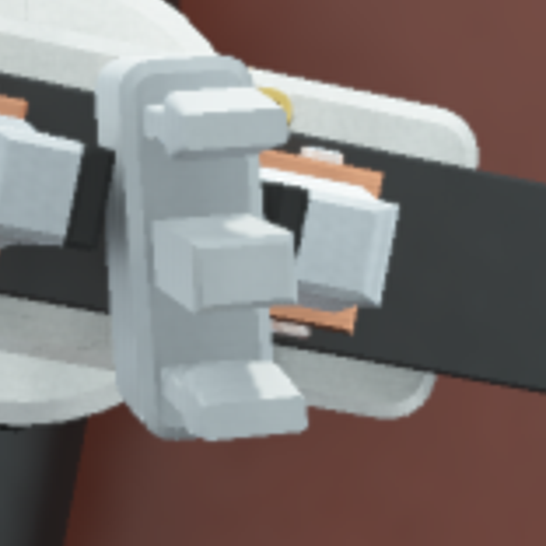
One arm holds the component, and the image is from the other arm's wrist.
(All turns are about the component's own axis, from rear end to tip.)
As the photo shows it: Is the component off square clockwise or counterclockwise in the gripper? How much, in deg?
Counterclockwise, 16 degrees
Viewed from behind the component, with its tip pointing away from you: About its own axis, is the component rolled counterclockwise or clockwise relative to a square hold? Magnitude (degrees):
Clockwise, 16 degrees
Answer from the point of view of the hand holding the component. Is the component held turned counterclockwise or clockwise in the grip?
Clockwise
